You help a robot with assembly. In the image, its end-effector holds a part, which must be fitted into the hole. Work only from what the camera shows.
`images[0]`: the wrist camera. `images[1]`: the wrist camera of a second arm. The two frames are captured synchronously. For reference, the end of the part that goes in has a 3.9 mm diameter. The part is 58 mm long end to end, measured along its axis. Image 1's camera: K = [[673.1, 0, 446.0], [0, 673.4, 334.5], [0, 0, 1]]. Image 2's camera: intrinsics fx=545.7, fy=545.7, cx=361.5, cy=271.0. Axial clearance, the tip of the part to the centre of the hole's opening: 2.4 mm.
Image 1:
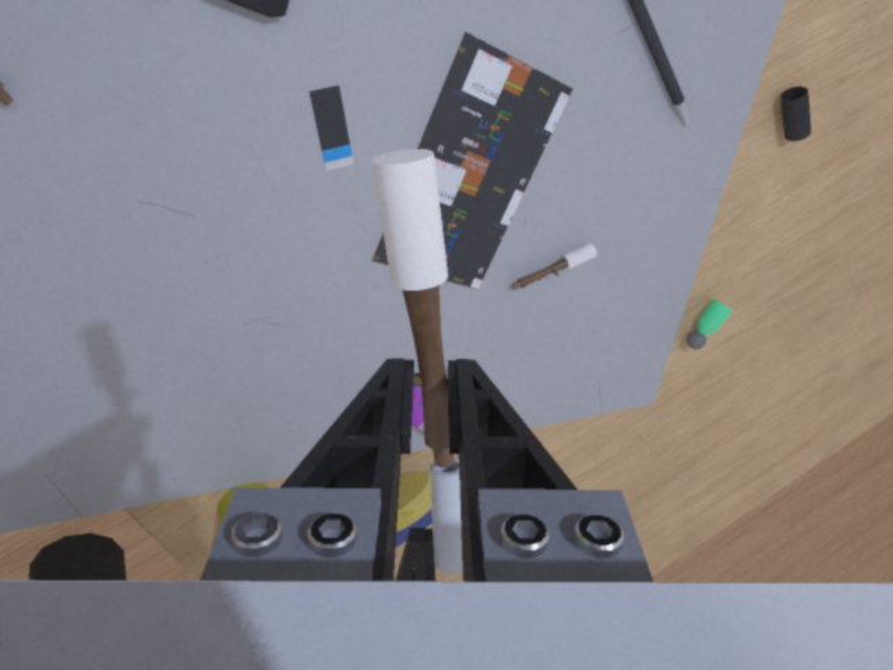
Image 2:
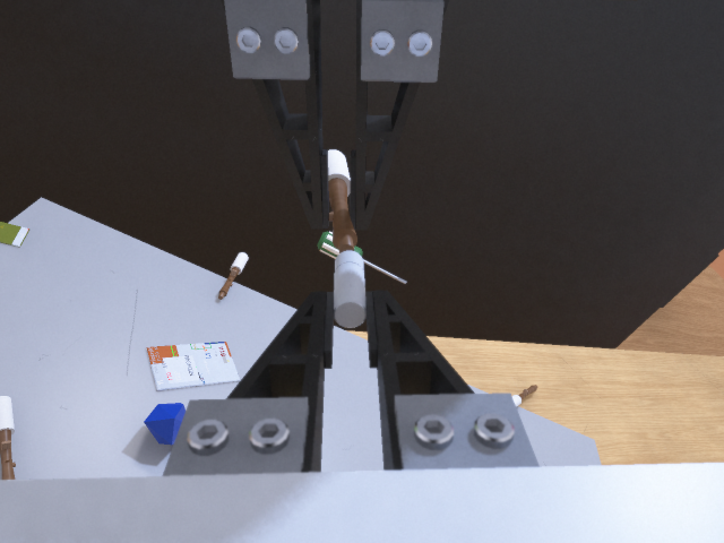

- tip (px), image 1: (444, 461)
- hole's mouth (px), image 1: (448, 465)
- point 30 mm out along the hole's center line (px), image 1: (443, 324)
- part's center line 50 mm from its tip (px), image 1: (409, 209)
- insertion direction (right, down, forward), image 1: [0.03, 0.92, 0.39]
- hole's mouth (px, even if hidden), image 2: (349, 262)
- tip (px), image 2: (346, 250)
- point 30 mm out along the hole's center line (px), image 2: (348, 215)
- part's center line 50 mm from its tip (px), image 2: (334, 172)
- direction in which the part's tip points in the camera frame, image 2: [0.11, 0.55, -0.83]
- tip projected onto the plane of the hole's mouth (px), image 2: (346, 255)
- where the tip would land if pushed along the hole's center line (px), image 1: (445, 472)
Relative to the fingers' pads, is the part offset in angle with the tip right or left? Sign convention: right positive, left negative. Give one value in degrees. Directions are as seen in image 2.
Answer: 7
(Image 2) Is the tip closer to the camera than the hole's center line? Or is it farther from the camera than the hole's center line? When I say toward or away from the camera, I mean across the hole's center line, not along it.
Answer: closer
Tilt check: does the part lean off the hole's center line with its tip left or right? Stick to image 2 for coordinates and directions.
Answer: right
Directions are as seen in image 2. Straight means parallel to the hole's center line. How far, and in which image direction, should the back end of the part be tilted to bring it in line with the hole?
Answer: 5° to the right
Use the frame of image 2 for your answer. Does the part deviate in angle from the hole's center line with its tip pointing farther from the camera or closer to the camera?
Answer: farther
